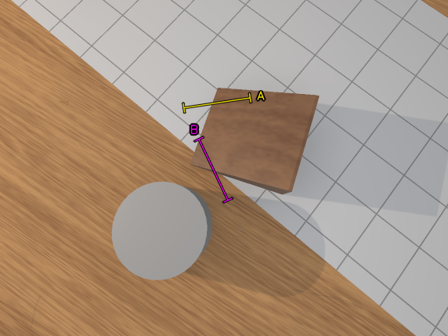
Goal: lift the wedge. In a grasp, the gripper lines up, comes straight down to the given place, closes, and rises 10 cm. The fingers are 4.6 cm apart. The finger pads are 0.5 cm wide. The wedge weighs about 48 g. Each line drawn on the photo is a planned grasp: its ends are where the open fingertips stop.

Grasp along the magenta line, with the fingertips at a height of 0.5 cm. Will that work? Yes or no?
No
